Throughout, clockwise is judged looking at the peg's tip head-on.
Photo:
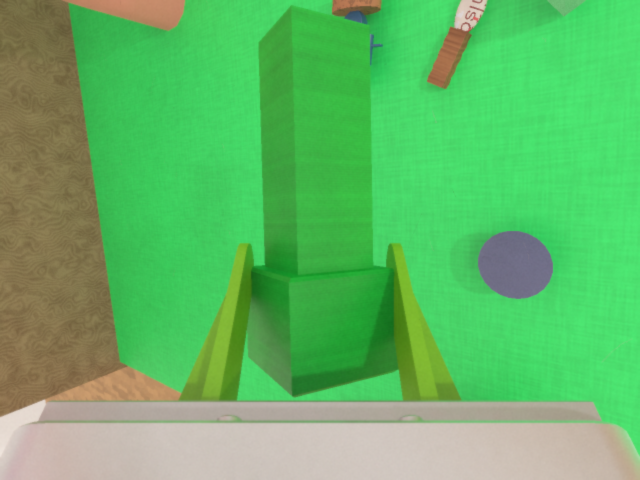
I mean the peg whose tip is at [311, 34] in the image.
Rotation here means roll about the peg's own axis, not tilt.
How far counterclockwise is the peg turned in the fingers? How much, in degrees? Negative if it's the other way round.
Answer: 29
